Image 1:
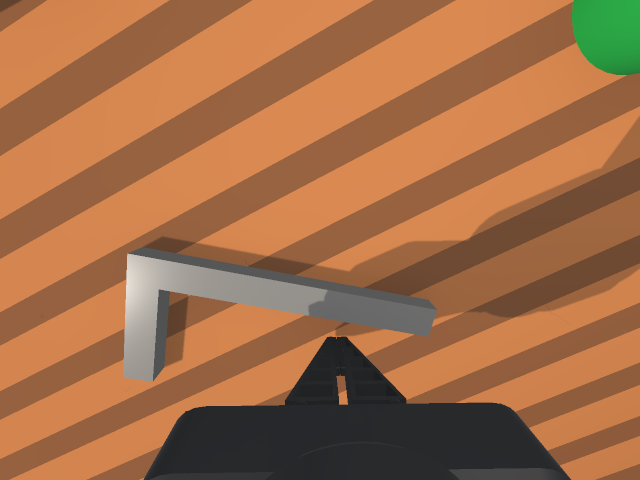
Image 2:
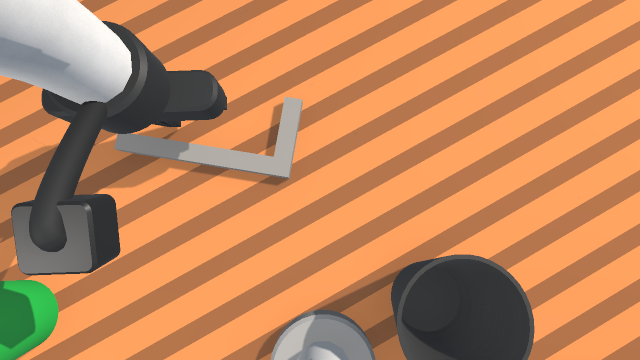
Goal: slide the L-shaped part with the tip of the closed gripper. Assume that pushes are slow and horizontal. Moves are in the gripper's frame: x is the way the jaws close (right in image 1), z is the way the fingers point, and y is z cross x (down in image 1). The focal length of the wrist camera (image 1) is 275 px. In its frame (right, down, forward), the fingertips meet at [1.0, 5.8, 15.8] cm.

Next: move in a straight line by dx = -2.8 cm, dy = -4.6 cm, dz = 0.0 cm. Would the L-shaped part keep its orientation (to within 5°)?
No

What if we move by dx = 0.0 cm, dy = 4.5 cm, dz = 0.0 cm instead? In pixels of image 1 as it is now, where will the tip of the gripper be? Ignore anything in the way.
[336, 405]

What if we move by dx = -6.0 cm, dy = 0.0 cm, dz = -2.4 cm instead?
[216, 371]
